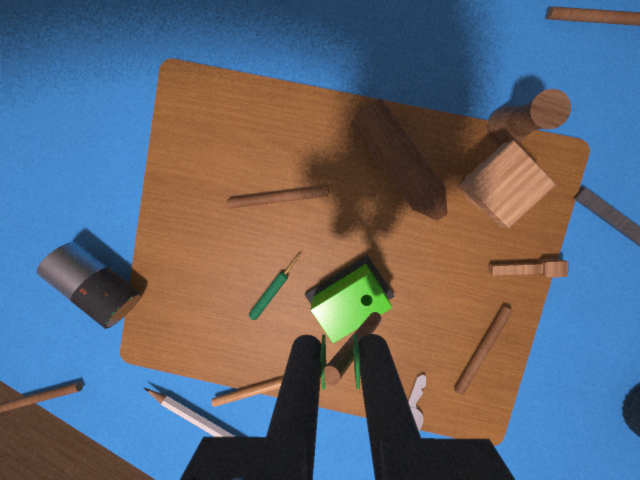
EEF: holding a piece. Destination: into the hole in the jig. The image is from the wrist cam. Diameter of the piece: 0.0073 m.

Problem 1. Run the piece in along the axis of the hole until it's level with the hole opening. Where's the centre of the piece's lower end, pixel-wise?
x=370, y=303

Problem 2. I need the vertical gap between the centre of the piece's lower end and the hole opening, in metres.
0.026

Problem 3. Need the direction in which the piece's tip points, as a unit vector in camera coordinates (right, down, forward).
[0.39, -0.06, 0.92]

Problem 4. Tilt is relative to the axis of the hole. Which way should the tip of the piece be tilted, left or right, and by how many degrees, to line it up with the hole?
Left, 18 degrees

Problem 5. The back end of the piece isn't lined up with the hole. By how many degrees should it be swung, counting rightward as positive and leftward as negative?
+18°

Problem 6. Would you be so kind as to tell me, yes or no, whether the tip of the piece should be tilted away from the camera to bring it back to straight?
No

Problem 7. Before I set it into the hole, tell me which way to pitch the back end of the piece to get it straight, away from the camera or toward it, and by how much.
Away from the camera by 9°

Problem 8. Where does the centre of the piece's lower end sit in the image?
x=375, y=318

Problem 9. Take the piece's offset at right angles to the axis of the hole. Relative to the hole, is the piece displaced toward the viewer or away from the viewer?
Away from the viewer

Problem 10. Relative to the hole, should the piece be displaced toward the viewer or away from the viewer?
Toward the viewer

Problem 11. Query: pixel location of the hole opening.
x=366, y=300

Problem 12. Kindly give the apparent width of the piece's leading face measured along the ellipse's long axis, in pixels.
13

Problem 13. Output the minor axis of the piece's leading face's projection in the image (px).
12

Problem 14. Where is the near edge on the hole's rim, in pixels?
x=364, y=294
